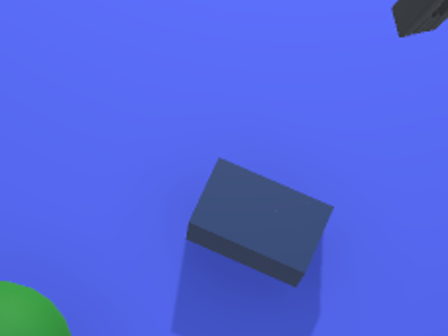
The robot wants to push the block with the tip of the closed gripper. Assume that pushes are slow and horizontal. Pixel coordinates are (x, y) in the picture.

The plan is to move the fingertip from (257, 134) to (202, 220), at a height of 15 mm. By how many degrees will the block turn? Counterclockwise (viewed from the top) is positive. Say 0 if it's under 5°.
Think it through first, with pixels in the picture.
In the picture, it goes mostly down.
The center of mass is at (258, 223).
The push's line passes left of the center of mass.
Pushing down, left of the center of mass, turns it counterclockwise.
Answer: 49
